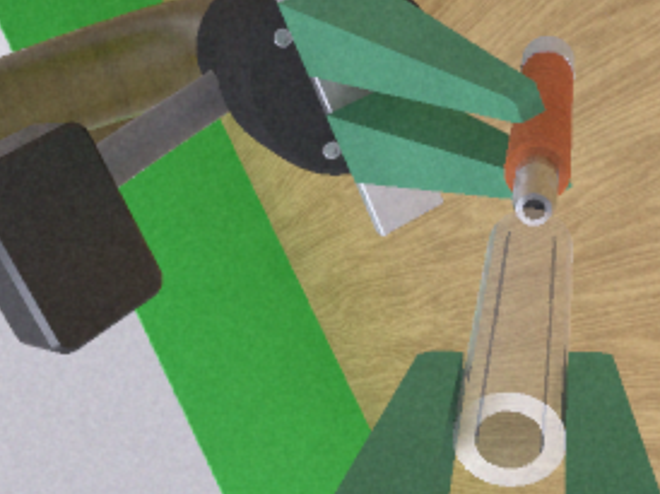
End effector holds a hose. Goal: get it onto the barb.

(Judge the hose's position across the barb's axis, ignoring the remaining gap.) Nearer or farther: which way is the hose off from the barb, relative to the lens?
Farther

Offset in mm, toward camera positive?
-1.4 mm
